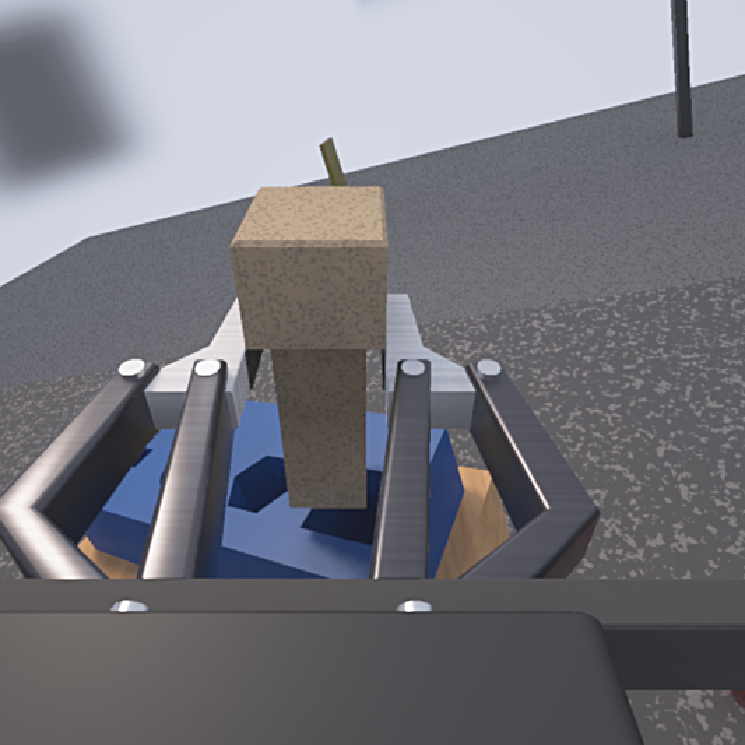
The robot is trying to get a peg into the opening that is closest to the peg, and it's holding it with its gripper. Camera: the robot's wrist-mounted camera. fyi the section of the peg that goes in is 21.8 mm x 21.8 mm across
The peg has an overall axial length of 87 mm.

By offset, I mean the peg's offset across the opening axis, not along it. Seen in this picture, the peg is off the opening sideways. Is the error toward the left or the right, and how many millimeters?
Toward the left, 3 mm

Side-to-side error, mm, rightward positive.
-3 mm

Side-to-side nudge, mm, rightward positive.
3 mm

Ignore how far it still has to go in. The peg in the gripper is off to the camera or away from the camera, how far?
Away from the camera, 5 mm.

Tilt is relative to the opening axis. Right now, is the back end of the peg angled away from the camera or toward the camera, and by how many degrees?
Toward the camera, 13 degrees

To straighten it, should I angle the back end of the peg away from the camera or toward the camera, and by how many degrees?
Away from the camera, 13 degrees

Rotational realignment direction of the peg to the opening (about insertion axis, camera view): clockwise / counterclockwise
clockwise

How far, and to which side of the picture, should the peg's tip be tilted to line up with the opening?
13° to the right

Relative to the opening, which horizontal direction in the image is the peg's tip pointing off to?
Left

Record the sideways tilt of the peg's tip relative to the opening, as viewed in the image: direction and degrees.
Left, 13°
